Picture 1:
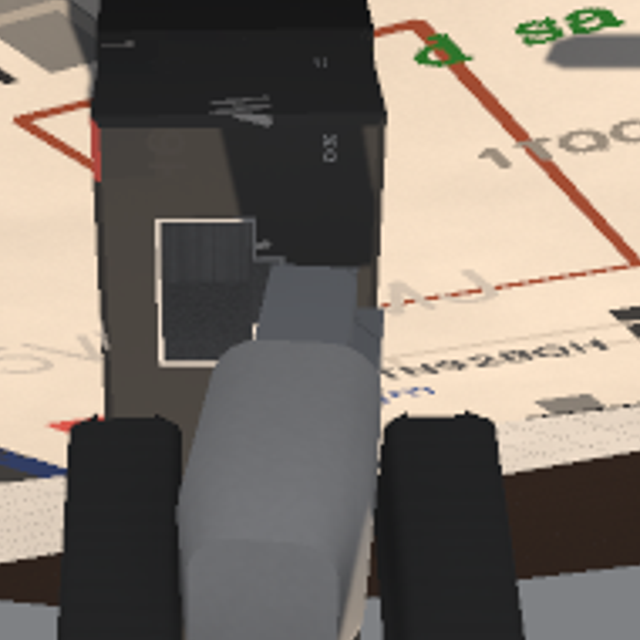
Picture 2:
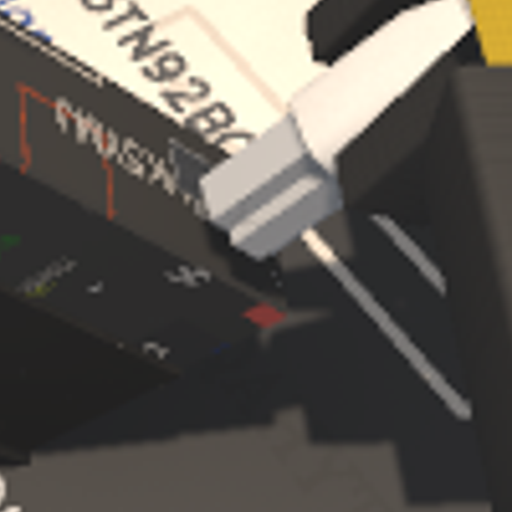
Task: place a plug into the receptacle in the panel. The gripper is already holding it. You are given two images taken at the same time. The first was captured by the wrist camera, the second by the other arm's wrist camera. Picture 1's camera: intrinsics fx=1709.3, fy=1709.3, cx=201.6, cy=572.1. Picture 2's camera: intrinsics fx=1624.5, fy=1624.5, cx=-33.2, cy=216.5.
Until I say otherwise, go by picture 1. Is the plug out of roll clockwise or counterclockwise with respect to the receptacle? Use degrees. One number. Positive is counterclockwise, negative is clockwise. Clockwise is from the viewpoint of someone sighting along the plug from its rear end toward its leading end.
0
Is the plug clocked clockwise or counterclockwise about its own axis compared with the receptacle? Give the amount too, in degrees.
0°
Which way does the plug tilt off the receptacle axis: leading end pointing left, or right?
Right
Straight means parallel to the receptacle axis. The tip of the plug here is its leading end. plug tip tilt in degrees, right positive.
8
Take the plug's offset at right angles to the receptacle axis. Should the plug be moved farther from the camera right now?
No
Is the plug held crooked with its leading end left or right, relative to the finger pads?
Right
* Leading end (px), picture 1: (313, 332)
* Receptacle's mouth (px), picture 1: (206, 293)
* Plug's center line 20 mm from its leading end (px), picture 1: (289, 466)
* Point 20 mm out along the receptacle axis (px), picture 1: (206, 419)
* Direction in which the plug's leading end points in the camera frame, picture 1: [0.14, -0.57, 0.81]
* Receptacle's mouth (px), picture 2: (206, 183)
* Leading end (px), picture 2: (234, 218)
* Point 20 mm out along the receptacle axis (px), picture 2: (334, 108)
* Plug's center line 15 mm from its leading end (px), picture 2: (331, 149)
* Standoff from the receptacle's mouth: 4.3 mm
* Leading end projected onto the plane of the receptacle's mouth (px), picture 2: (207, 233)
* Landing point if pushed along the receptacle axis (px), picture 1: (310, 308)
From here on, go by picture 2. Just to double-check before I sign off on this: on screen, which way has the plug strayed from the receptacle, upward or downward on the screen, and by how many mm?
Downward, 5.6 mm
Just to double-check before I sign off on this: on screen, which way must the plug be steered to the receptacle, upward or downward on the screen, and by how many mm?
Upward, 5.6 mm
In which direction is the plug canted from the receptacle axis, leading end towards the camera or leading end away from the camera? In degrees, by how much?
5° towards
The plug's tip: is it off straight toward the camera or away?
Toward, by 5°.
